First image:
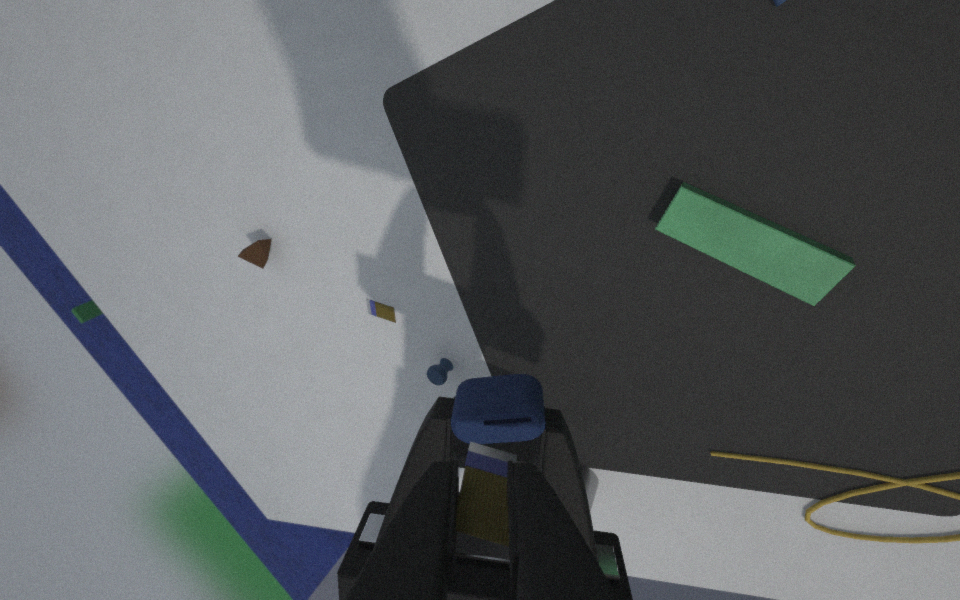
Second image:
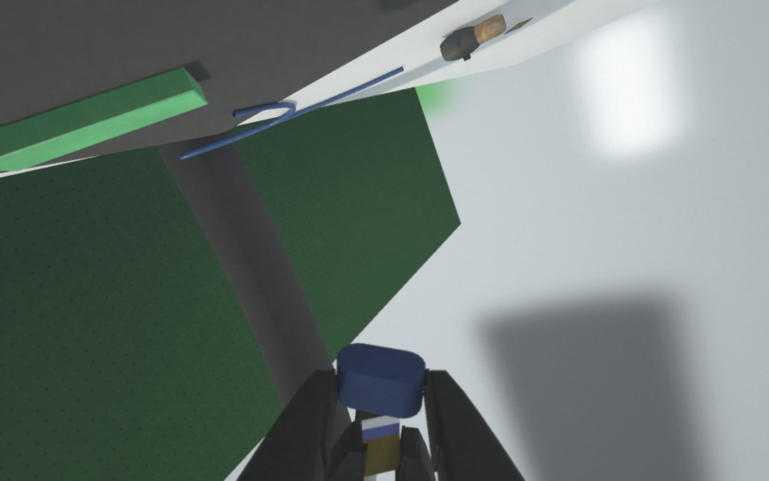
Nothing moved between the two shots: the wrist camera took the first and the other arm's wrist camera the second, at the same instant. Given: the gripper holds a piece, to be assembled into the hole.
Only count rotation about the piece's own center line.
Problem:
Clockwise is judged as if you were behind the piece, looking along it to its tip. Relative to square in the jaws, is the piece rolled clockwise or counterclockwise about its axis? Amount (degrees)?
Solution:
13.9° clockwise
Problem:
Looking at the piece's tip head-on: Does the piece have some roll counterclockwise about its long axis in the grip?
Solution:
Yes
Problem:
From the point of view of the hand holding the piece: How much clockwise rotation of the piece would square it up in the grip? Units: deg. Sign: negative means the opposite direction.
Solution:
-13.9
